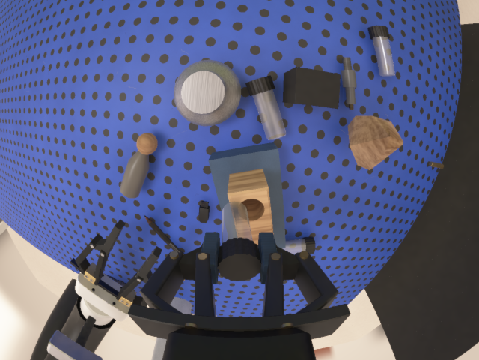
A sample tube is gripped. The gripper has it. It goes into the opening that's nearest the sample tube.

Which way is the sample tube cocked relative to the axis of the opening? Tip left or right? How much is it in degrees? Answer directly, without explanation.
Left, 4 degrees
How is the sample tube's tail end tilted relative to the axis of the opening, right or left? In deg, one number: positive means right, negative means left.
4
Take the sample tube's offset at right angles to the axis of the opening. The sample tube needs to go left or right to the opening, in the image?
Right
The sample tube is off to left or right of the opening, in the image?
Left
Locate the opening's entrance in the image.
(251, 210)
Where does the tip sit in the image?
(234, 211)
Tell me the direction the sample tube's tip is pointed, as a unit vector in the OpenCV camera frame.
[-0.07, -0.40, 0.91]
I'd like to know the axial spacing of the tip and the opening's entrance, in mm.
0.7 mm
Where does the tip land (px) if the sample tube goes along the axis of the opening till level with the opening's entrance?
(234, 211)
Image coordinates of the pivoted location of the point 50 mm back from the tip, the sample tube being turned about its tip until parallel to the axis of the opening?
(233, 261)
